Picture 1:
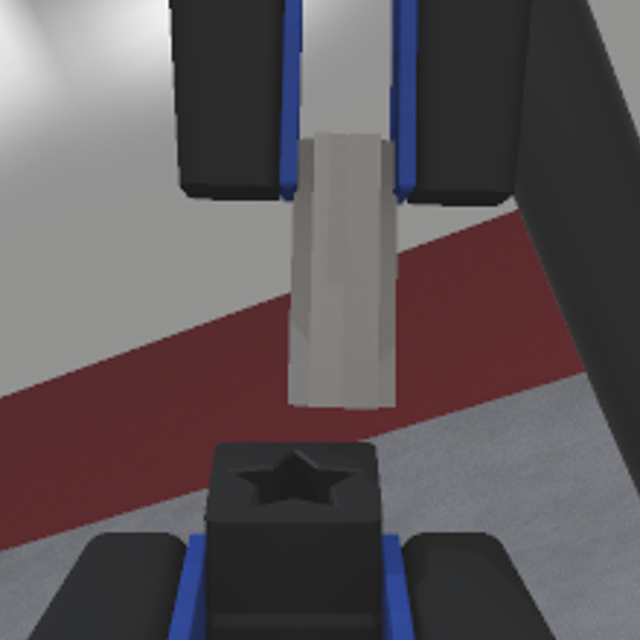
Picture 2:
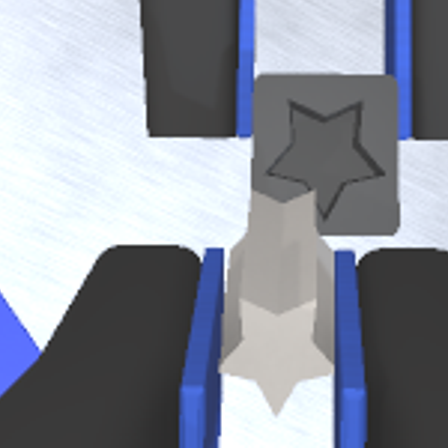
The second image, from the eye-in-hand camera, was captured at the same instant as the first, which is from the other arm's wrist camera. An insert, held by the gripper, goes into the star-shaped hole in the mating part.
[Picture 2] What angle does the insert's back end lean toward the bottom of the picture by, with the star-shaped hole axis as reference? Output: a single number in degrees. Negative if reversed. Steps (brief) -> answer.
Leading end at (282, 234)
20 mm back along its center line: (278, 319)
If it were straight, that would be at (285, 235)
The difference has a component of 84.4 px toward the bottom of the picture
At about 12.13 px/mm, that's 84.4 / 12.13 = 7.0 mm
Its back end leans asin(7.0 / 20) = 20° that way, so its leading end points toward the top of the picture
=> +20

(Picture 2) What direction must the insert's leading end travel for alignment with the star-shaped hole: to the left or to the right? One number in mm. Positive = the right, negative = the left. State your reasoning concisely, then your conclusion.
Leading end at (282, 234), star-shaped hole at (325, 153)
Gap along the axis ≈ 3.7 mm
Pushed straight in, it lands at (281, 233)
Its miss has a component of 43.2 px to the left
Scale that way ≈ 9.45 px/mm
Offset = 43.2 / 9.45 = 4.6 mm
=> +4.6

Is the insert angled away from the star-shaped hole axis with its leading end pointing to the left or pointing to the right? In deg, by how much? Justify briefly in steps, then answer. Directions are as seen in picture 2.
Leading end at (282, 234)
20 mm back along its center line: (278, 319)
If it were straight, that would be at (285, 235)
The difference has a component of 6.1 px to the left
At about 11.16 px/mm, that's 6.1 / 11.16 = 0.5 mm
Its back end leans asin(0.5 / 20) = 1° that way, so its leading end points to the right
=> Right, 1 degree

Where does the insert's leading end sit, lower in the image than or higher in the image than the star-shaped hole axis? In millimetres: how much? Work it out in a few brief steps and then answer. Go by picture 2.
Leading end at (282, 234), star-shaped hole at (325, 153)
Gap along the axis ≈ 3.7 mm
Pushed straight in, it lands at (281, 233)
Its miss has a component of 80.3 px toward the bottom of the picture
Scale that way ≈ 10.09 px/mm
Offset = 80.3 / 10.09 = 8.0 mm
=> Lower, 8.0 mm
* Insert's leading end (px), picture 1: (341, 406)
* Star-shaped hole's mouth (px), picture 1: (294, 479)
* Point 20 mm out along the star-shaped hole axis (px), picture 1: (294, 269)
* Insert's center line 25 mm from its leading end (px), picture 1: (346, 151)
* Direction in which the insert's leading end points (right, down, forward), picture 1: [-0.02, 0.97, -0.25]
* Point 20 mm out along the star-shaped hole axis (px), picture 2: (334, 144)
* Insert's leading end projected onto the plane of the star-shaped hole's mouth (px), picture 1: (341, 442)
